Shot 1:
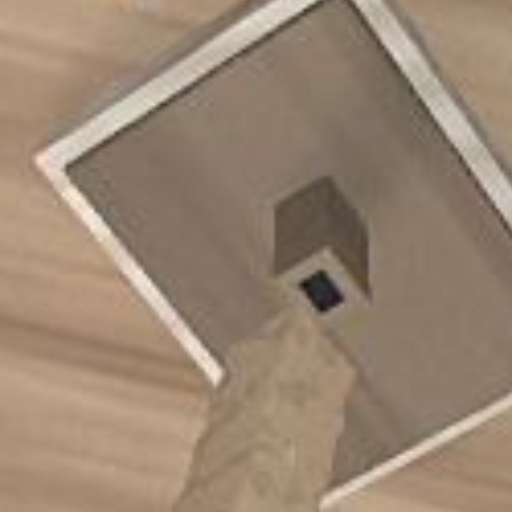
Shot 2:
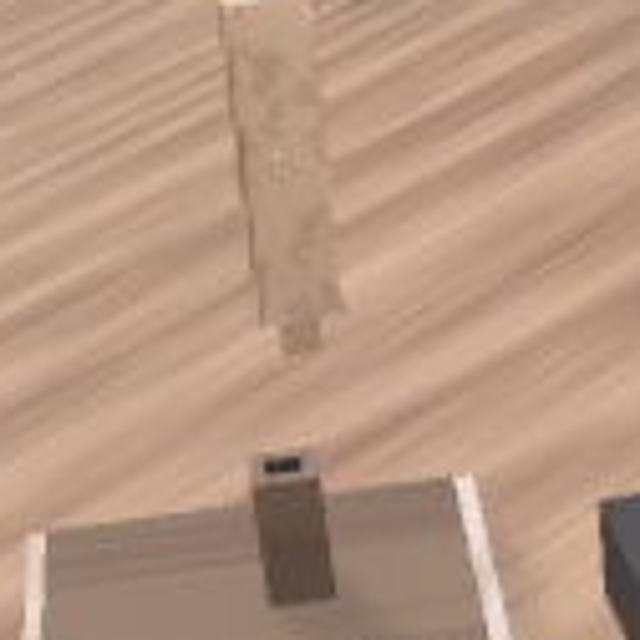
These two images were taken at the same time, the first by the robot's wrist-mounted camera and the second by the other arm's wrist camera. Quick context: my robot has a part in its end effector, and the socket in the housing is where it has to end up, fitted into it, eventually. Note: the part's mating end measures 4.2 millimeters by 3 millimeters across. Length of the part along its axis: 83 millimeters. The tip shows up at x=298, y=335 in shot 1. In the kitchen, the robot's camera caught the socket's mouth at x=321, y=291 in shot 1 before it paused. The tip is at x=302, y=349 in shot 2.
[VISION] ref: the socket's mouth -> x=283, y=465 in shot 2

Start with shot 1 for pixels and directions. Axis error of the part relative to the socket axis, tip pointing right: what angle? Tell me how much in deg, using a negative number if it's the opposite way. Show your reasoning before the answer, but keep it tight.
Tip at x=298, y=335
20 mm back along its center line: x=263, y=457
If it were straight, that would be at x=296, y=445
The difference has a component of 33.2 px left
At about 11.03 px/mm, that's 33.2 / 11.03 = 3.0 mm
Its rear end leans asin(3.0 / 20) = 9° that way, so its tip points right
Final answer: 9
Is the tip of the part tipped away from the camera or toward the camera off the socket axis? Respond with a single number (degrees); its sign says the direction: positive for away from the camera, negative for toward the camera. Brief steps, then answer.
If it were straight, the part would be seen about 30° from end-on
It's seen about 35° from end-on
Its rear end leans 35 - 30 = 5° away from the camera, so its tip points toward the camera
Final answer: -5
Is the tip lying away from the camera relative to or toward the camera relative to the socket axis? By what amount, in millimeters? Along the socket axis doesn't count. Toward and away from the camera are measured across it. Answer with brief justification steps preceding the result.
Shot 1: tip at x=298, y=335, socket at x=321, y=291
Shot 2: tip at x=302, y=349, socket at x=283, y=465
Let g be the gap along the axis, d the offset away from shot 1's camera, and s the offset to the right in shot 1
s ≈ -2.4 mm
In shot 1 it looks 4.2 mm out along the axis: 0.48 g + 0.88 d + 0.01 s = 4.2
In shot 2 it looks 12.7 mm out along the axis: 0.85 g + 0.3 d - 0.43 s = 12.7
Solving: g = 14.9 mm, d = -3.3 mm
Final answer: toward, 3.3 mm
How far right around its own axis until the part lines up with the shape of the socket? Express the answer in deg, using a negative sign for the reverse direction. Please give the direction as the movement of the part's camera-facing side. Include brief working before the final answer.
Across its tip, its midline runs from x=284, y=320 to x=311, y=350
Matched to the socket, that would run from x=286, y=319 to x=309, y=350
So it's rolled about 4° left
Final answer: 4
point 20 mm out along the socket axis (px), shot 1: x=322, y=391
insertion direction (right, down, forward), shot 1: [0.08, -0.57, 0.82]
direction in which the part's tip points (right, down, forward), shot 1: [0.22, -0.62, 0.75]
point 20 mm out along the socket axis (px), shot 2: x=261, y=315
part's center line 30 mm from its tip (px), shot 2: x=272, y=91
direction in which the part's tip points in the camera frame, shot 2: [0.14, 0.93, 0.35]
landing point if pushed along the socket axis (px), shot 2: x=318, y=460
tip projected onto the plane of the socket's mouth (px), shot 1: x=298, y=263
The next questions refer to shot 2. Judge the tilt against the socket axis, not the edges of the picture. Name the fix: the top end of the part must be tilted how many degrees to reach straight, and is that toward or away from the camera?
10 degrees toward the camera
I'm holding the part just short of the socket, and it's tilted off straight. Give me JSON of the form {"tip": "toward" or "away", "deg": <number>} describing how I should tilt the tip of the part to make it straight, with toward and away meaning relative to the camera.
{"tip": "away", "deg": 10}
